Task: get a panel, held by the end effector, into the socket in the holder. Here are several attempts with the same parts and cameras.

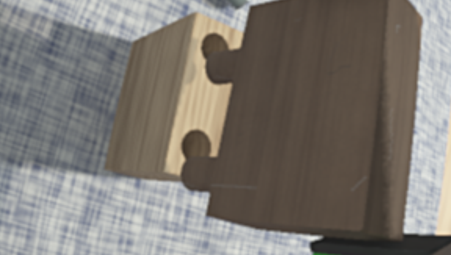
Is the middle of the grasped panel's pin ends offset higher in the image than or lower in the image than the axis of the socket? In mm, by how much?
5.8 mm lower
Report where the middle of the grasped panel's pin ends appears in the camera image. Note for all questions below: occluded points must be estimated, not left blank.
[203, 119]
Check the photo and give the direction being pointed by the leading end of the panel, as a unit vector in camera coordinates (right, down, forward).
[-0.82, 0.08, 0.57]

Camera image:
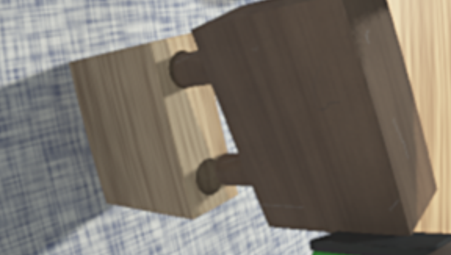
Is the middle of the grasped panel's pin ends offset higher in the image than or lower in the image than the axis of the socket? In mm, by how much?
0.6 mm higher
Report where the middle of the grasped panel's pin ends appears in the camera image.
[205, 121]
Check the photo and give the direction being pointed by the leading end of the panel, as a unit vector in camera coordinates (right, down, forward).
[-0.81, 0.09, 0.59]

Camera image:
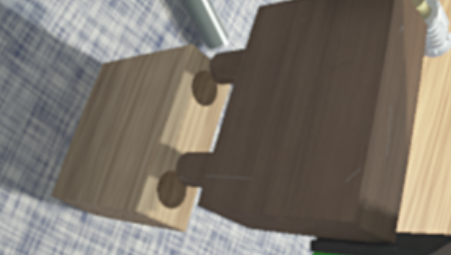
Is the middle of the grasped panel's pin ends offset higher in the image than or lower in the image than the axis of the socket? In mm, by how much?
4.8 mm higher
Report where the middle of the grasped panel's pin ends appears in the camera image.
[203, 117]
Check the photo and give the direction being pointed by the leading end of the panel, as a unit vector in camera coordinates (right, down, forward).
[-0.82, 0.07, 0.57]

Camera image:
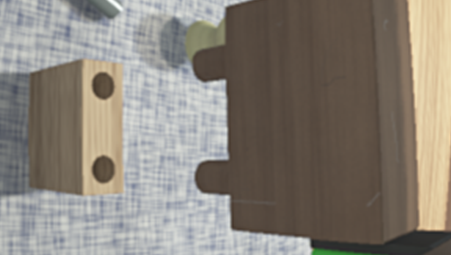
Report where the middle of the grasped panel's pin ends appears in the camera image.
[203, 121]
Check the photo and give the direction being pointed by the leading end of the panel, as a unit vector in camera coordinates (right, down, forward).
[-0.82, 0.09, 0.57]

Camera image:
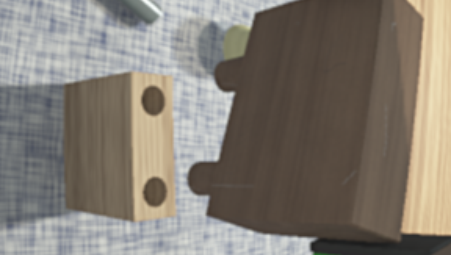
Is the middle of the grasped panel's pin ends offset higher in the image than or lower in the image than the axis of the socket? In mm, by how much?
5.2 mm higher
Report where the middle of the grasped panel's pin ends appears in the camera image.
[211, 126]
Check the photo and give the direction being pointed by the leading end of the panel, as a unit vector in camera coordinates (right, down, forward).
[-0.77, 0.12, 0.63]

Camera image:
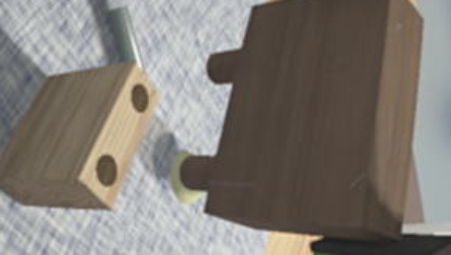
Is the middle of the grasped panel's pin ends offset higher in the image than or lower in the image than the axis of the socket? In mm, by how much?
1.9 mm higher
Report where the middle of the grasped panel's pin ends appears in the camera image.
[203, 119]
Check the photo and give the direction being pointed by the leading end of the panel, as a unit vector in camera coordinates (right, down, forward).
[-0.82, 0.08, 0.57]

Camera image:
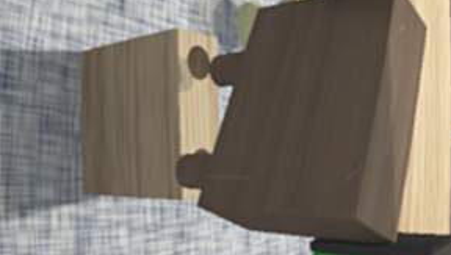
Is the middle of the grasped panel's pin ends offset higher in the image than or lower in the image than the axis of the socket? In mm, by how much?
1.4 mm lower
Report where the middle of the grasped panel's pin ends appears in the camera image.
[203, 119]
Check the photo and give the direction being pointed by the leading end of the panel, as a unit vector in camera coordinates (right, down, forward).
[-0.82, 0.08, 0.57]

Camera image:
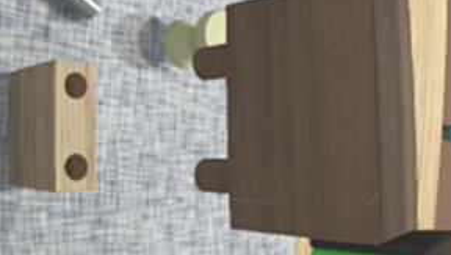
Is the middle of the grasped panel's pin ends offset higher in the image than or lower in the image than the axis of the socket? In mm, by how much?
0.0 mm
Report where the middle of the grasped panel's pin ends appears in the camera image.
[203, 119]
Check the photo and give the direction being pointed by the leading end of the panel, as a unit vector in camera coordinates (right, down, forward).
[-0.82, 0.08, 0.57]
